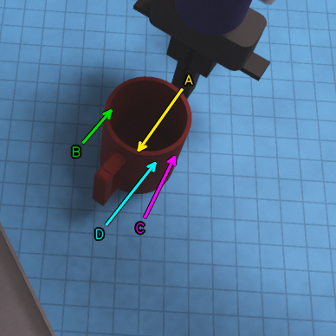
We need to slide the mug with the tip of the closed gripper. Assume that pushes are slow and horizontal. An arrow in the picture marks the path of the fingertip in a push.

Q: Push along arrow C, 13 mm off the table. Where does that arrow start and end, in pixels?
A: From (144, 217) to (174, 157)

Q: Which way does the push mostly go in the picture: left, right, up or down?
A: up

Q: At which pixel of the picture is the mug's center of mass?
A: (137, 146)

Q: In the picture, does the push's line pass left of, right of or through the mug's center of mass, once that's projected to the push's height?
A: Right of it

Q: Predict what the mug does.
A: It slides, and turns counterclockwise by about 50° (seen from above).
